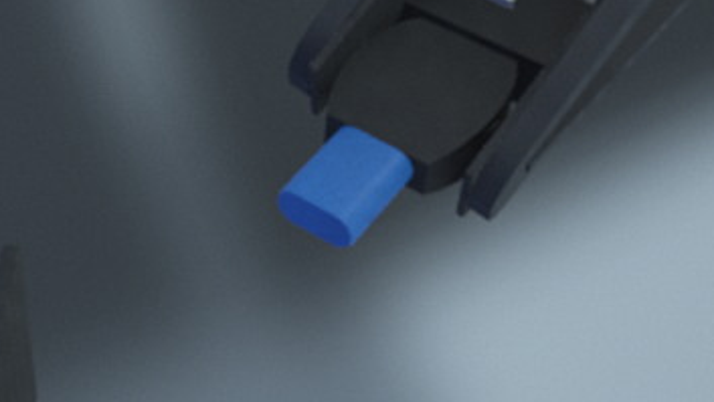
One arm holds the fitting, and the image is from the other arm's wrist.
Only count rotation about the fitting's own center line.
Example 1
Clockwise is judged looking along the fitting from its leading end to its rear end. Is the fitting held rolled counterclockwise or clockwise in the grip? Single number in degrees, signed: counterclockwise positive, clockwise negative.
10

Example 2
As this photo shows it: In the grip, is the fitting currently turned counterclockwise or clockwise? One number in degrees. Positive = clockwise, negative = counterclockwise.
-10

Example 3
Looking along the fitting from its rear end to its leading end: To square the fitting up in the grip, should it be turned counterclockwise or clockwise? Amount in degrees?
counterclockwise, 10°

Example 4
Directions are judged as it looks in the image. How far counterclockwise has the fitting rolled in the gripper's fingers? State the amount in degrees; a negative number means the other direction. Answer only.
10
